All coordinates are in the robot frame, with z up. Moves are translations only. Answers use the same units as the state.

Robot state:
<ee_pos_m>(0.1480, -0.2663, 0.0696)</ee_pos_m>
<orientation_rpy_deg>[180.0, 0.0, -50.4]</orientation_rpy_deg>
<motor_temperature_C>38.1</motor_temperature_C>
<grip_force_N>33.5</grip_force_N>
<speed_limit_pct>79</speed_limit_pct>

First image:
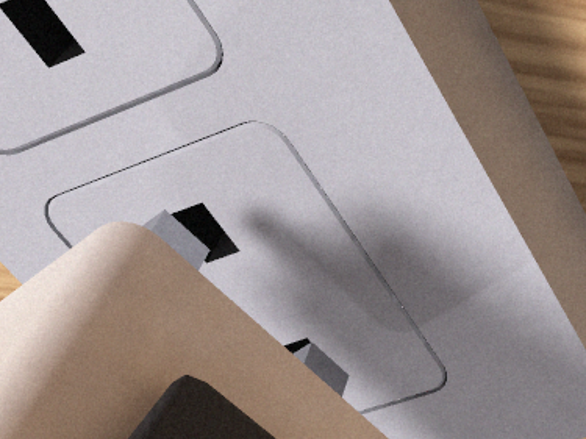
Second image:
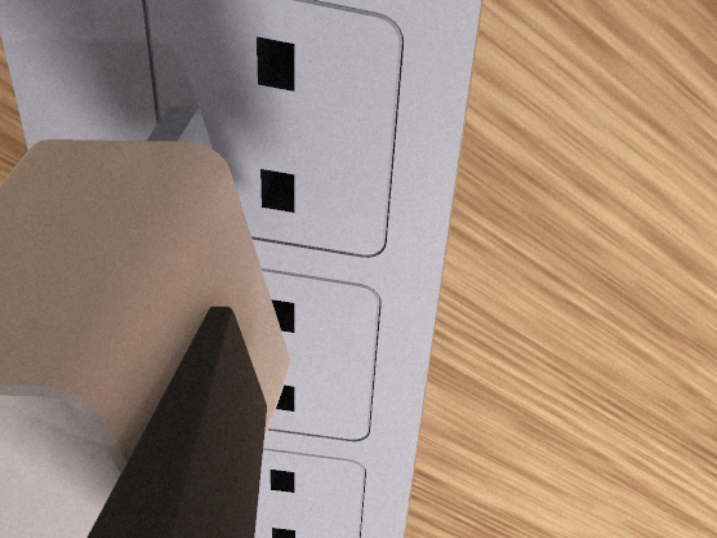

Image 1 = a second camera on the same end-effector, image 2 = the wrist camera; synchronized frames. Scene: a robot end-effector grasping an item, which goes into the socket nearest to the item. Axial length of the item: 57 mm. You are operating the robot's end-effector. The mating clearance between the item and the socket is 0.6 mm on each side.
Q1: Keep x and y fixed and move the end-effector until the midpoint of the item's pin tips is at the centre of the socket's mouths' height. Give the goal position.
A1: (0.1480, -0.2663, 0.0593)
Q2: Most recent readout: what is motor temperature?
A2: 38.1 C
